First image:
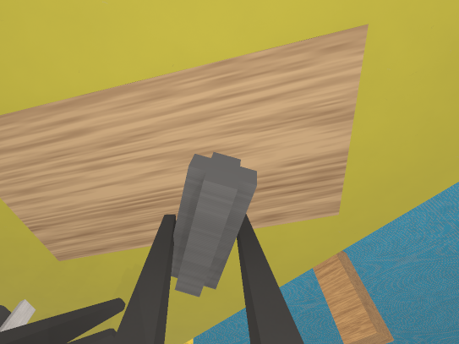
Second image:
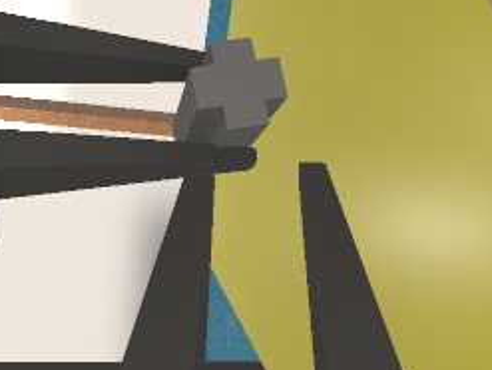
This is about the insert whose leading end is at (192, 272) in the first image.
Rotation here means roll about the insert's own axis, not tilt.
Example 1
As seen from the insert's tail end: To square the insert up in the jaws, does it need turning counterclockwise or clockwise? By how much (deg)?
counterclockwise, 10°

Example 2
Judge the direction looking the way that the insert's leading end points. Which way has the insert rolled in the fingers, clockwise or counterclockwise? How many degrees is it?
clockwise, 10°
